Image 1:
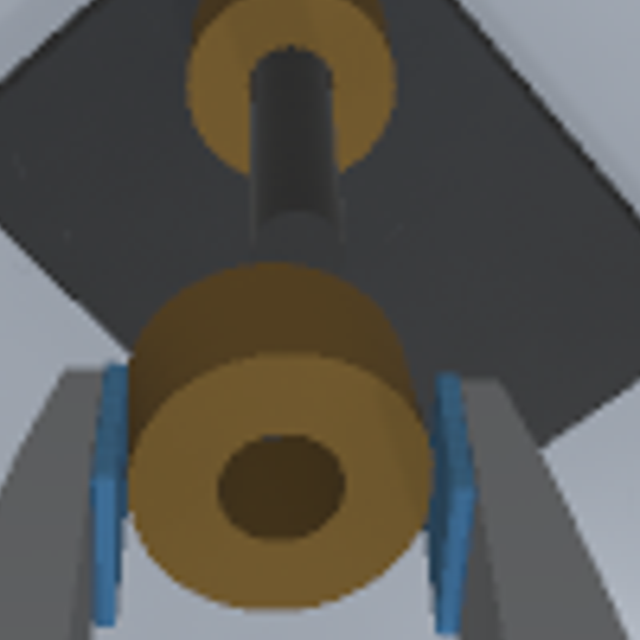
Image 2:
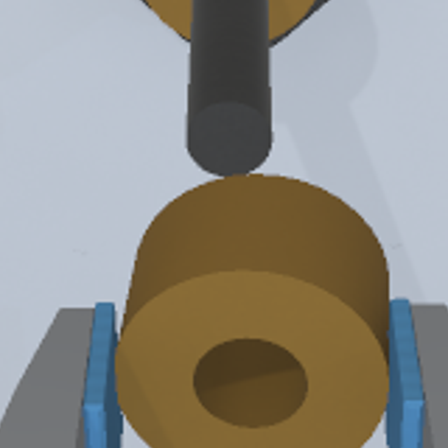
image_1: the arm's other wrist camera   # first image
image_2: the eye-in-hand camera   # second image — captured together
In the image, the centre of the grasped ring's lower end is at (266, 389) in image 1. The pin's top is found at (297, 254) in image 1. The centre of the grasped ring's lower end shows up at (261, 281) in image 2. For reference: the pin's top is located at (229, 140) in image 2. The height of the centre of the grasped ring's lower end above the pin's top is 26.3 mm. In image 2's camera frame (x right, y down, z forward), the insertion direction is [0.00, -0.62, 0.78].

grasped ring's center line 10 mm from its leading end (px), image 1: (275, 450)
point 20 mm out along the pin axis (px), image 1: (301, 354)
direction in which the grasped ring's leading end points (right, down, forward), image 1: [-0.07, -0.53, 0.85]
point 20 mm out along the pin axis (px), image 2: (228, 244)
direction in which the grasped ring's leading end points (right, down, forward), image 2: [0.08, -0.62, 0.78]
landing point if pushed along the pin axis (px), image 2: (258, 139)
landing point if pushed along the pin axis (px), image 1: (265, 253)
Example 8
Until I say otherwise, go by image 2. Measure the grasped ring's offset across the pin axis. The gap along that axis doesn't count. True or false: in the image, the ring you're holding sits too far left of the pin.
False
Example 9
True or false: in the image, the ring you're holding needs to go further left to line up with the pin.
True
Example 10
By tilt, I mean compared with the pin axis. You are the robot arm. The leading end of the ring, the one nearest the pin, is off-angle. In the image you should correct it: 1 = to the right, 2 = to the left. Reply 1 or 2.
2
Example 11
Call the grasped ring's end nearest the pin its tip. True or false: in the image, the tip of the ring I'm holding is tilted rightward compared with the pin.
True
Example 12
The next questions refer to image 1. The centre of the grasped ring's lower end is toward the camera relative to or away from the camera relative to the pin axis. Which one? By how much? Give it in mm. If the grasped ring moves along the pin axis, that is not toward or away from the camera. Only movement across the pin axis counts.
toward, 0.2 mm
